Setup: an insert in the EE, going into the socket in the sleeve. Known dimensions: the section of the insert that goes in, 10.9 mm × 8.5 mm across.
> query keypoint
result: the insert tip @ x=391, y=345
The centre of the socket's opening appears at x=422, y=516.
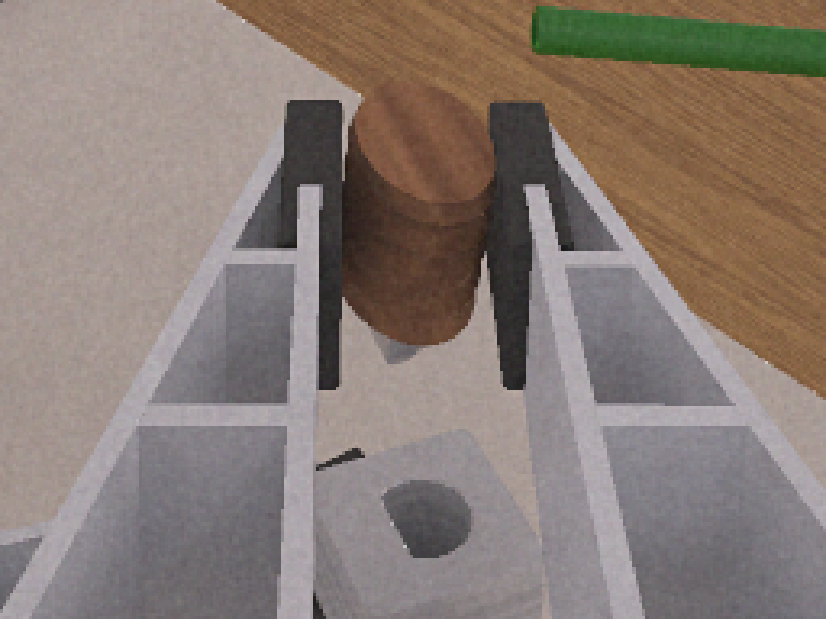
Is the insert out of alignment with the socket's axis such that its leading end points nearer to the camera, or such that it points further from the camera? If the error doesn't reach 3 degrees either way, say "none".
further

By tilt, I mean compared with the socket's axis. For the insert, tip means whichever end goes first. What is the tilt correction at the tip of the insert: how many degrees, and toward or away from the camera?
11° toward the camera

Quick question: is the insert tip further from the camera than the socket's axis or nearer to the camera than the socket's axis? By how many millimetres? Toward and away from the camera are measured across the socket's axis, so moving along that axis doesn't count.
7.4 mm further

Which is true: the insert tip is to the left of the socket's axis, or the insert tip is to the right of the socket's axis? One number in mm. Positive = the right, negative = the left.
-4.3

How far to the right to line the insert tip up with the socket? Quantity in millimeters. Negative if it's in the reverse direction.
4.3
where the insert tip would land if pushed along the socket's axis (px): x=387, y=466
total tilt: 12 degrees
